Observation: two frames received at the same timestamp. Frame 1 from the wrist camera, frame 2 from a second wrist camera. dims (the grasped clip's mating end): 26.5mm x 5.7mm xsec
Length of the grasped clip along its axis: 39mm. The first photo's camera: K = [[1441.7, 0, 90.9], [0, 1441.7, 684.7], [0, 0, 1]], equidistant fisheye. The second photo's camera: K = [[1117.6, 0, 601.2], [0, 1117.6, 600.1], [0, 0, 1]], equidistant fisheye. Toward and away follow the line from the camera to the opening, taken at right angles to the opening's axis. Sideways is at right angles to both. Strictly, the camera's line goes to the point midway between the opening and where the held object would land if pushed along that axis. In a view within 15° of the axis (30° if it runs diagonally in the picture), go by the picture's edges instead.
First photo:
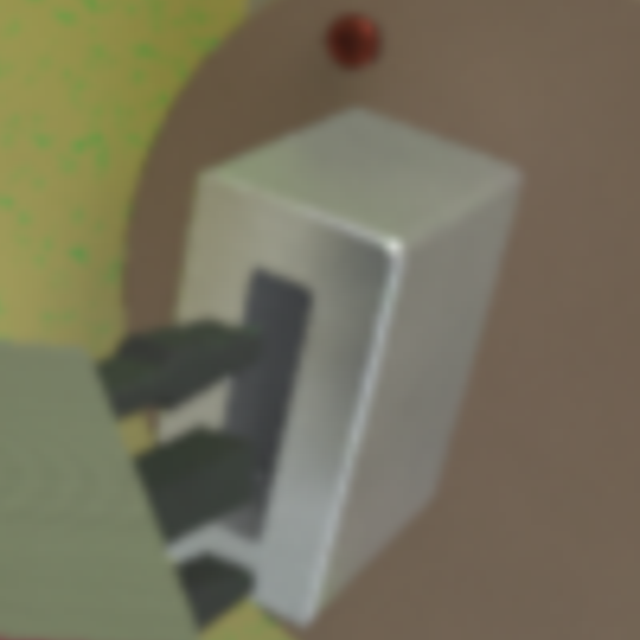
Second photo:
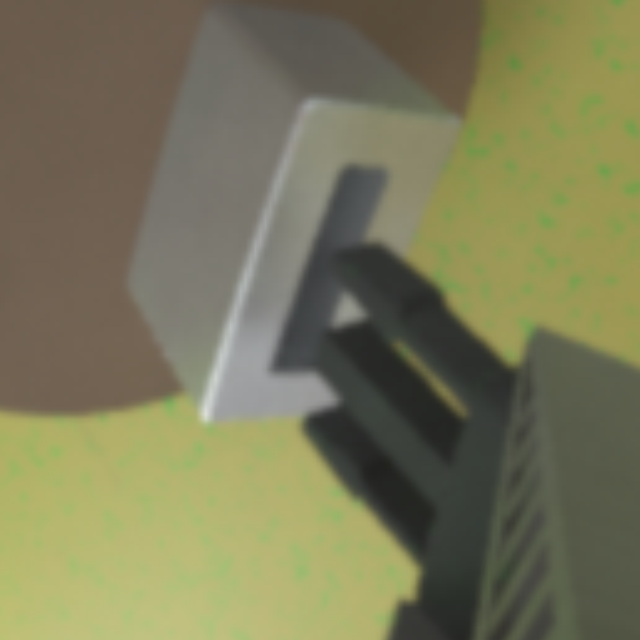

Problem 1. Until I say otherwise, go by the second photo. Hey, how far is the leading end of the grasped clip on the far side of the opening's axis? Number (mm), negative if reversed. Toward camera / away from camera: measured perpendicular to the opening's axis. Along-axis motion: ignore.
-2

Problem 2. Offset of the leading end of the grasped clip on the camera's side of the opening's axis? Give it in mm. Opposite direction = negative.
2

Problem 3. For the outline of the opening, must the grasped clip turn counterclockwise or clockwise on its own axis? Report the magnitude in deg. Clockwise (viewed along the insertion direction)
Clockwise, 12°

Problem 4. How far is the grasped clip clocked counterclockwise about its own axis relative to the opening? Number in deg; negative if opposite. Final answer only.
12

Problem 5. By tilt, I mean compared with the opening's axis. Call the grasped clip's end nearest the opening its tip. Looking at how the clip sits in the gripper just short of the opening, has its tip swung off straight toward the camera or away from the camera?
Its tip has swung 7° toward the camera.

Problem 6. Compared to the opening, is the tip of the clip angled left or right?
Left.

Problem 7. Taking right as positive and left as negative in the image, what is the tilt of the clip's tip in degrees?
-5°

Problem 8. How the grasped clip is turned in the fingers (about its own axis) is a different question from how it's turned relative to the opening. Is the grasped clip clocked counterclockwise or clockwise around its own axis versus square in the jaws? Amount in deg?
Counterclockwise, 12°
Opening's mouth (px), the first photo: [256, 411]
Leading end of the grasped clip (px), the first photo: [230, 460]
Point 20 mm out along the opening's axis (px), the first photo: [130, 503]
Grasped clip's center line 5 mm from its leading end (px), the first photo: [191, 479]
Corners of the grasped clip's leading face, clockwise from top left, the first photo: [204, 316], [261, 331], [254, 596], [202, 575]
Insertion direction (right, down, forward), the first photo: [0.58, -0.50, 0.64]
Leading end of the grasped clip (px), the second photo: [337, 340]
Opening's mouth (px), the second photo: [326, 275]
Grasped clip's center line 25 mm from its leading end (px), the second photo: [488, 501]
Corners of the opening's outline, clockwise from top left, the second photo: [342, 163], [393, 168], [314, 373], [266, 376]
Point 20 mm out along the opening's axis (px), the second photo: [412, 384]
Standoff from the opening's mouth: 11 mm
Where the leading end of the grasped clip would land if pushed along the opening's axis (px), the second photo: [295, 284]
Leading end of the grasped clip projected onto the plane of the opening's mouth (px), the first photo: [291, 413]
